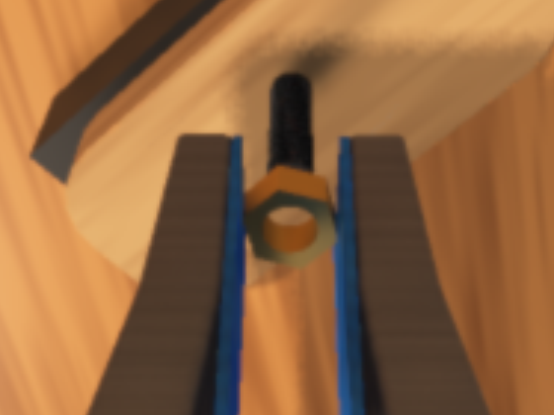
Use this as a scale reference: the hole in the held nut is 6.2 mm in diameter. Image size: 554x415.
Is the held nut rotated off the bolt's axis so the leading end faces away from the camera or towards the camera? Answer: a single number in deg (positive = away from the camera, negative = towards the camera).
0.0
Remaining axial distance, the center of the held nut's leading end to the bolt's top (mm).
7.4 mm
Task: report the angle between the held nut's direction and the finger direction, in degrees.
13.1 degrees
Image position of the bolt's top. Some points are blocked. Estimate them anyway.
(290, 181)
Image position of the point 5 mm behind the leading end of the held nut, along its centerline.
(290, 229)
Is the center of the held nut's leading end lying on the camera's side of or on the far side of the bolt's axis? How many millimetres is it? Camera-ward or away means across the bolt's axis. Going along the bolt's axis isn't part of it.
Camera's side, 1.9 mm
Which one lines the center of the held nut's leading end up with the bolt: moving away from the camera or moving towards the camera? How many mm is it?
Away, 1.9 mm
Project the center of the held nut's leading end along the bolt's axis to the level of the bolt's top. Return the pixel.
(290, 168)
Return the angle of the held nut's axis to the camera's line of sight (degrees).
34.9 degrees
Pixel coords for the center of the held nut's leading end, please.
(290, 203)
